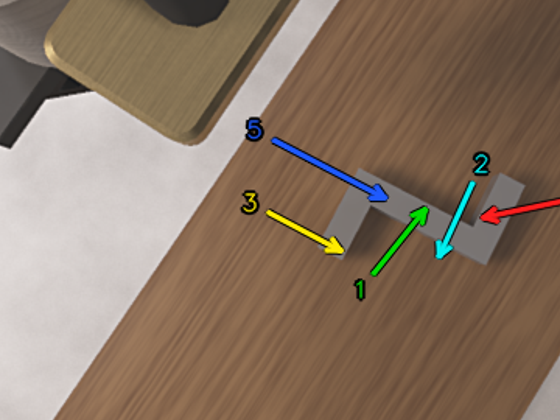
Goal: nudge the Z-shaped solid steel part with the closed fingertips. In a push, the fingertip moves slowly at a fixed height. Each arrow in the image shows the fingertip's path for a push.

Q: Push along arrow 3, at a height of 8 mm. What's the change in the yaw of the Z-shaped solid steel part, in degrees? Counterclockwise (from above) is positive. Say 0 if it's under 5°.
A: 8
